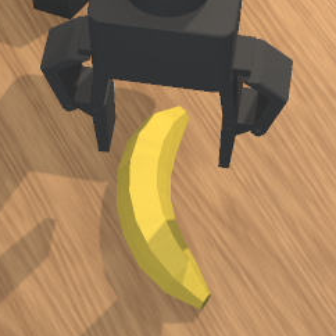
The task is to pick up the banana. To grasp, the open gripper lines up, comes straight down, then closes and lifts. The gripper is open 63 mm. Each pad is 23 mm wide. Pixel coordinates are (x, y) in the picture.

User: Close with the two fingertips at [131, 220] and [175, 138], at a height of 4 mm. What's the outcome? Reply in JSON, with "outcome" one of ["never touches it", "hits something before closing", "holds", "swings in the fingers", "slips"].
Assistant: {"outcome": "hits something before closing"}
